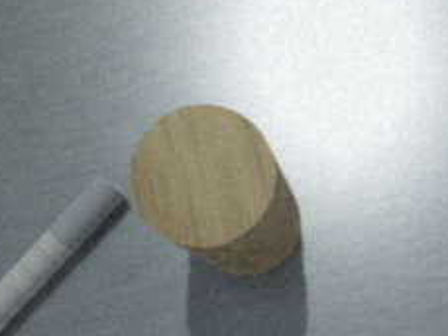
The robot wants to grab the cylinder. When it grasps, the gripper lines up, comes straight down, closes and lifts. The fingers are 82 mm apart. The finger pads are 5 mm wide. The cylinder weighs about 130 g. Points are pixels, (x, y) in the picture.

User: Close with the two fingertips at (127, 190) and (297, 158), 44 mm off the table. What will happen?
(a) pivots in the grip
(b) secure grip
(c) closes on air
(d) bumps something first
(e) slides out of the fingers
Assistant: b
